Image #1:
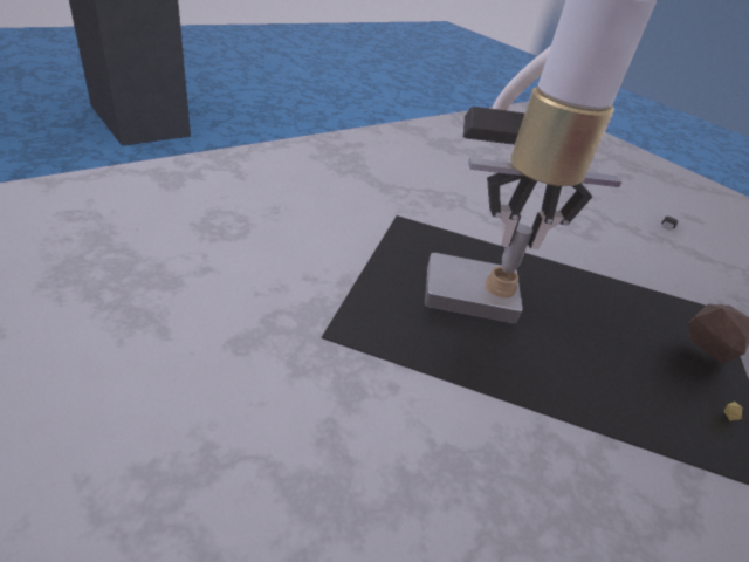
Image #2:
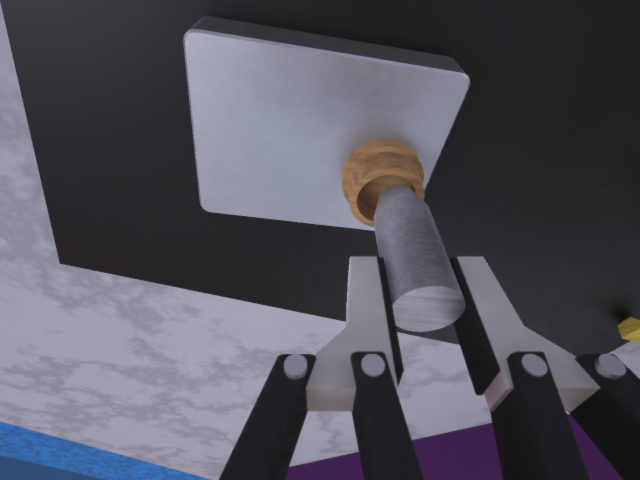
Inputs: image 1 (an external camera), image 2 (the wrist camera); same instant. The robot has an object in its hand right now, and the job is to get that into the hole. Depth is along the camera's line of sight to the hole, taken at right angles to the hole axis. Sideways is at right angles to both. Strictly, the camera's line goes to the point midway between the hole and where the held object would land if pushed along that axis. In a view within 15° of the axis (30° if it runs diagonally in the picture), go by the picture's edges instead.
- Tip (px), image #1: [507, 269]
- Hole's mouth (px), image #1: [505, 274]
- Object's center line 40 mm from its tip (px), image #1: [520, 234]
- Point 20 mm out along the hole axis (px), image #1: [511, 257]
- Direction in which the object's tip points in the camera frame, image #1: [-0.14, 0.80, 0.59]
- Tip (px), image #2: [396, 199]
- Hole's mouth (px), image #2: [386, 200]
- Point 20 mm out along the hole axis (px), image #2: [395, 239]
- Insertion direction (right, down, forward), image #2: [0.00, -0.69, 0.73]
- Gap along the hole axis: 3.7 mm
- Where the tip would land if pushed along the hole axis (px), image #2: [394, 192]
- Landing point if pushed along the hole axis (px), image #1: [506, 273]

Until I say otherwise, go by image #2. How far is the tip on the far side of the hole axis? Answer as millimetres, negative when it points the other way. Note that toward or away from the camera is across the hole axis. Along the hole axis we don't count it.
-2.2

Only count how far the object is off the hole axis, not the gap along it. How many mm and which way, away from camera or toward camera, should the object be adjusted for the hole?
2.2 mm away from the camera.

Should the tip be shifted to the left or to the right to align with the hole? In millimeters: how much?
Left, 3.3 mm

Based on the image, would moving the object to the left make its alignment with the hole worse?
No

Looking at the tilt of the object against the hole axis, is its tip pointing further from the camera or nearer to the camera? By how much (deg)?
Further, 2 degrees

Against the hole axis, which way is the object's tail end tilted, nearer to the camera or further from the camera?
Nearer
